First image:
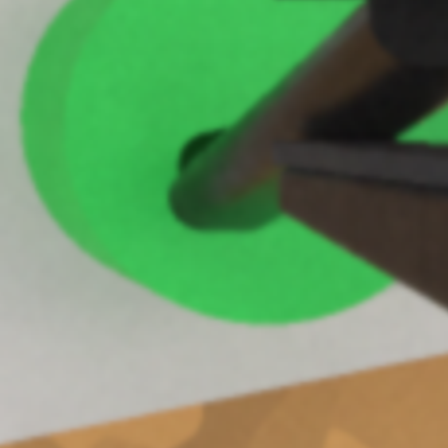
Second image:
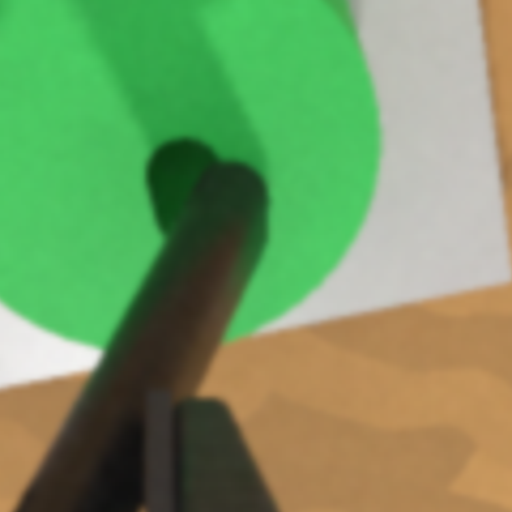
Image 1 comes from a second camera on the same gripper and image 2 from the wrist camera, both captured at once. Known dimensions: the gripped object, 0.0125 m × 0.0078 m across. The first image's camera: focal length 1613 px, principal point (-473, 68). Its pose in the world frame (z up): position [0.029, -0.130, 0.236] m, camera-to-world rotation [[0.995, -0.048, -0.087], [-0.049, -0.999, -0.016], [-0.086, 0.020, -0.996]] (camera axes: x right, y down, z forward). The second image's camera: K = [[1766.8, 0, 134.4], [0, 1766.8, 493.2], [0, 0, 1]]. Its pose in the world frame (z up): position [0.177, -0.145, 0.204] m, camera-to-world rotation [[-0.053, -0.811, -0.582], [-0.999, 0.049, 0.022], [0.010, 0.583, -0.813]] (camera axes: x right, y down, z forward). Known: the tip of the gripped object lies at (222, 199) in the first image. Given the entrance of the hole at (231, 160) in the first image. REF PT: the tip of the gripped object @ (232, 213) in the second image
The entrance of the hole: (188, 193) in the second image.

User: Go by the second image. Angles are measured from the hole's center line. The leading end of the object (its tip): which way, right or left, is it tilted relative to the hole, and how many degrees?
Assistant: Right, 18°
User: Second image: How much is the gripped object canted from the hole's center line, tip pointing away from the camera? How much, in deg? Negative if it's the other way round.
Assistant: -2
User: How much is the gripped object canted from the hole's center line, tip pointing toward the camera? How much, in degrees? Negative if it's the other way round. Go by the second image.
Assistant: +2
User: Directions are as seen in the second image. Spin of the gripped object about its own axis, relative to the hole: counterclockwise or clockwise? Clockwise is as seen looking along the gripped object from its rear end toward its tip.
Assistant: clockwise
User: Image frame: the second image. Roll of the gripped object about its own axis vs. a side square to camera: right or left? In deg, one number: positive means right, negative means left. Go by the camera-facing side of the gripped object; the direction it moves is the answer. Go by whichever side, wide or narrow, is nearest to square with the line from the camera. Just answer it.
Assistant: -22
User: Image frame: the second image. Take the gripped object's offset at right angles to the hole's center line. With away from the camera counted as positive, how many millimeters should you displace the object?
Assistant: -2.0 mm
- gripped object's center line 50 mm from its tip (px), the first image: (370, 83)
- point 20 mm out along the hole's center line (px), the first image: (297, 174)
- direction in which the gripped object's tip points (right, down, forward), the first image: [0.15, 0.28, 0.95]
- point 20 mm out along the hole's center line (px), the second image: (195, 287)
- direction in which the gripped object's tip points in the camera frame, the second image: [0.29, -0.61, 0.74]
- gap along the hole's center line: 1.5 mm
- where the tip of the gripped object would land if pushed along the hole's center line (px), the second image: (232, 206)
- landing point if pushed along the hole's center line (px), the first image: (218, 198)
